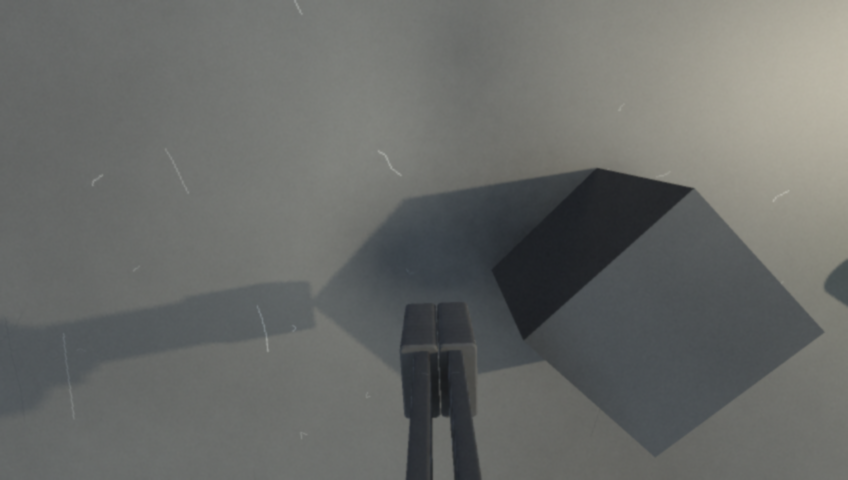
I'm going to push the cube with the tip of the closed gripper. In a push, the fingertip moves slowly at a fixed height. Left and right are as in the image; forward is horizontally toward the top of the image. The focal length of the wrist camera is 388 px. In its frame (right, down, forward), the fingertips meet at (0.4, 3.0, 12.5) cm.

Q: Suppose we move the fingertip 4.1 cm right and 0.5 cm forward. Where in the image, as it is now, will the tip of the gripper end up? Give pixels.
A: (568, 319)

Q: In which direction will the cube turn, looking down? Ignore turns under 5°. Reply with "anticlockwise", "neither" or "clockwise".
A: neither
